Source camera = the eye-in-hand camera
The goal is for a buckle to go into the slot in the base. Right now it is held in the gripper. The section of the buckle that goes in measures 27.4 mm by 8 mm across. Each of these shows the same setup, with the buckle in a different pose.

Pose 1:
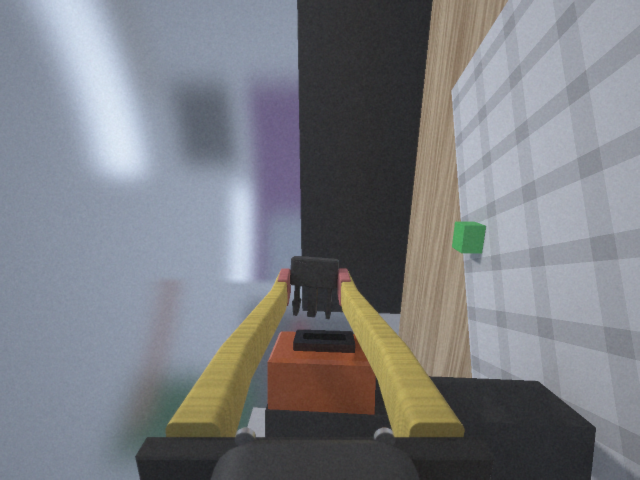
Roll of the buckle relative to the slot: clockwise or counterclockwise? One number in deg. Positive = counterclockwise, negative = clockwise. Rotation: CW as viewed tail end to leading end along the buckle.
-4.8
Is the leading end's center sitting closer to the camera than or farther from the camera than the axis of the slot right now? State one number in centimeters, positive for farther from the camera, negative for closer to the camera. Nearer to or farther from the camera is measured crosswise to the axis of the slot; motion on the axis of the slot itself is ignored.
0.1
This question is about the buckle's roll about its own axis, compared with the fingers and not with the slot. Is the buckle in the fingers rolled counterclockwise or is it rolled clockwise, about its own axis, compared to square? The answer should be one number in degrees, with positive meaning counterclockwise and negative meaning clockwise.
-8.1
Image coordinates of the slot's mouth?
(324, 336)
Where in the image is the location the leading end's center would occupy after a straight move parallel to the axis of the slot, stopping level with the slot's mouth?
(311, 335)

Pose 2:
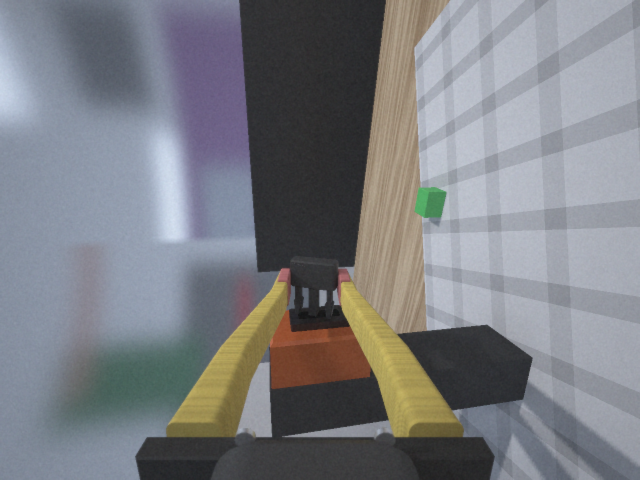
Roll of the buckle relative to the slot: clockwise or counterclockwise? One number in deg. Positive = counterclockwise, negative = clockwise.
-25.8
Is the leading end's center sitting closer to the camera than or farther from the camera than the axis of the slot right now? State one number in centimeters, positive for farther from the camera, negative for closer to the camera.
-0.1
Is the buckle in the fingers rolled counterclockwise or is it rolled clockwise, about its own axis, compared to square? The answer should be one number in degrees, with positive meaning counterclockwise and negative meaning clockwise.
-16.5
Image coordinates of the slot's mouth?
(318, 313)
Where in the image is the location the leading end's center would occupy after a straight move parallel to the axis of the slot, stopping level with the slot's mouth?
(314, 314)

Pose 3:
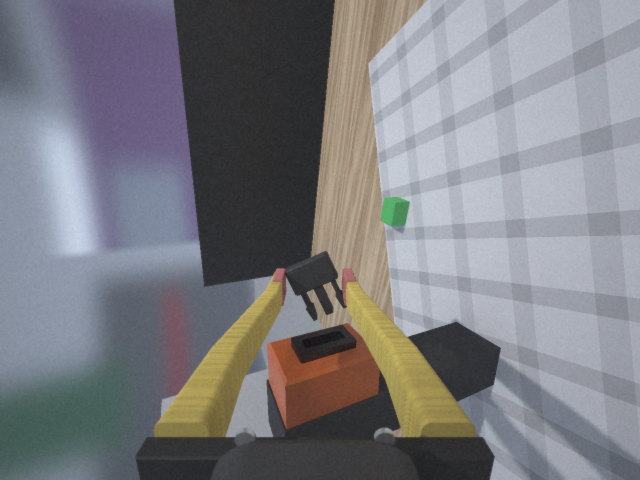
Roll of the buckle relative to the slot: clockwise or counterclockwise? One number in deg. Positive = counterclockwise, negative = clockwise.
-25.5
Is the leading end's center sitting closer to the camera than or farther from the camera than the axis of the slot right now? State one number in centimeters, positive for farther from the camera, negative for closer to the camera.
0.7
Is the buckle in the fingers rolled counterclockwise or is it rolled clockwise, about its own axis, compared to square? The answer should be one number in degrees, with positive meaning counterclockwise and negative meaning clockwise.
-3.5
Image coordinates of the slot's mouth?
(323, 339)
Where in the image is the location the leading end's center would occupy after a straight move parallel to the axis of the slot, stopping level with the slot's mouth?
(329, 333)

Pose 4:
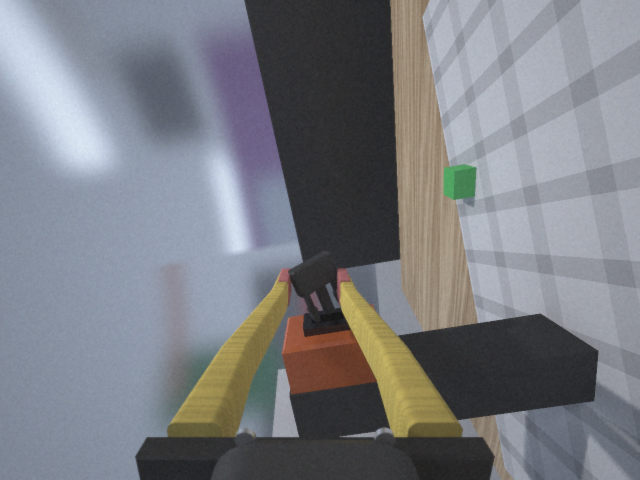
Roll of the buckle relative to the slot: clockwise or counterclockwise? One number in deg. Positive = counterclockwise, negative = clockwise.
28.7
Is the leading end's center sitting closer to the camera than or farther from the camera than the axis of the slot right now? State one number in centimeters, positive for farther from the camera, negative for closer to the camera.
0.3
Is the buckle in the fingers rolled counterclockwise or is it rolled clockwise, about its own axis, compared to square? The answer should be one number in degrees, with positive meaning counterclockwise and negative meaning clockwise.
28.5
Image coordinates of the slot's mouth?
(332, 316)
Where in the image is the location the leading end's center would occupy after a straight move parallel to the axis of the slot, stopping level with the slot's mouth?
(330, 314)

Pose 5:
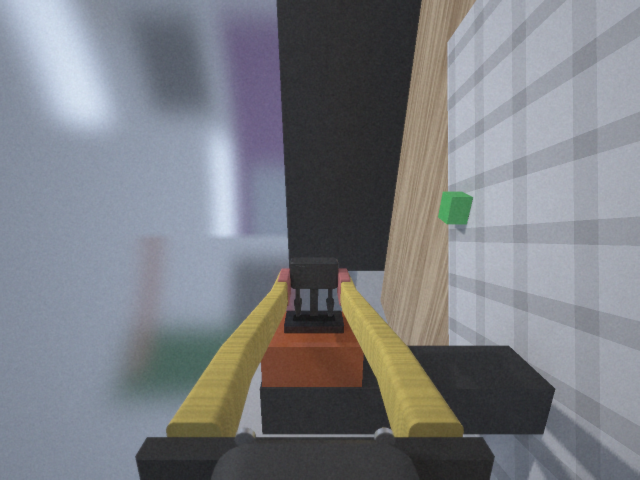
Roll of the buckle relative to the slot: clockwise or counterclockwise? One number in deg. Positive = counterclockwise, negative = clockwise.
0.0
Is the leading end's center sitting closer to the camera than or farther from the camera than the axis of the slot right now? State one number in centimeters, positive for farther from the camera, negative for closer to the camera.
0.0
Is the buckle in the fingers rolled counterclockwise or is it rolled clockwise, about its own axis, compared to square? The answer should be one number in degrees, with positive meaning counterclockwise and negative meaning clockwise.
0.0
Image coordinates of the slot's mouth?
(314, 317)
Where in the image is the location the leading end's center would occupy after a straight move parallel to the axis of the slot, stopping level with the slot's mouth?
(314, 317)

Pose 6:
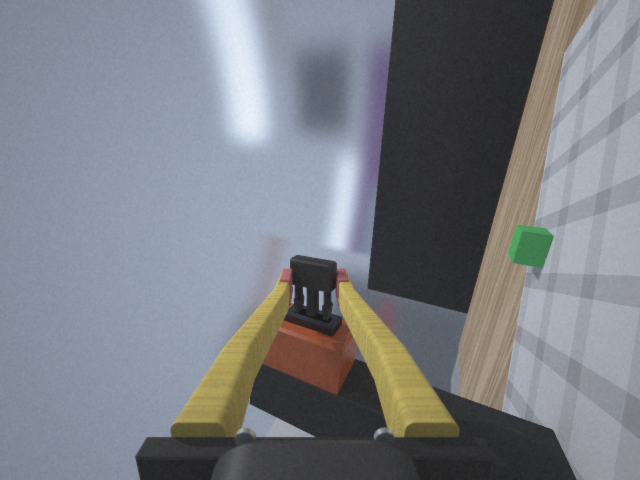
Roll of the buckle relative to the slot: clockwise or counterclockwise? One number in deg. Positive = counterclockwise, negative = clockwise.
-2.8
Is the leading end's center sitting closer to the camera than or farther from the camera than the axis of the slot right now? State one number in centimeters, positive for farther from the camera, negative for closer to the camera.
-1.1
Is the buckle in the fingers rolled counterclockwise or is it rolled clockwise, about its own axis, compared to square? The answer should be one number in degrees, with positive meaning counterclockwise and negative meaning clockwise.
-27.5
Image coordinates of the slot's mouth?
(312, 315)
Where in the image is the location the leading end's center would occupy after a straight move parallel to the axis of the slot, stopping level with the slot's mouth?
(311, 322)
